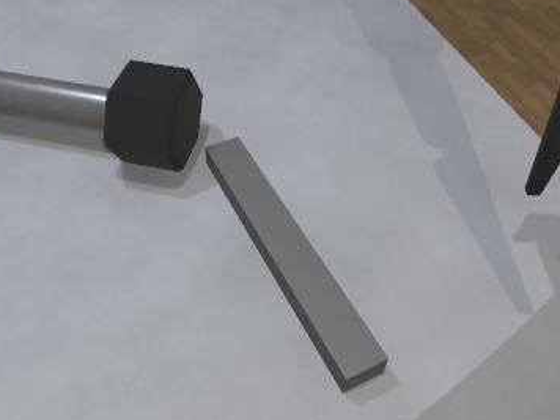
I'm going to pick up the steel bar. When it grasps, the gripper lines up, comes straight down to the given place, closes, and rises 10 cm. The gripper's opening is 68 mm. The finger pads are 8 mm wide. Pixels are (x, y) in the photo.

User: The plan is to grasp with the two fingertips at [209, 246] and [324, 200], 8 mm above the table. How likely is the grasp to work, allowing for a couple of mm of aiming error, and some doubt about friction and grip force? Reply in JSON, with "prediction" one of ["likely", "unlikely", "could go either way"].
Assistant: {"prediction": "likely"}
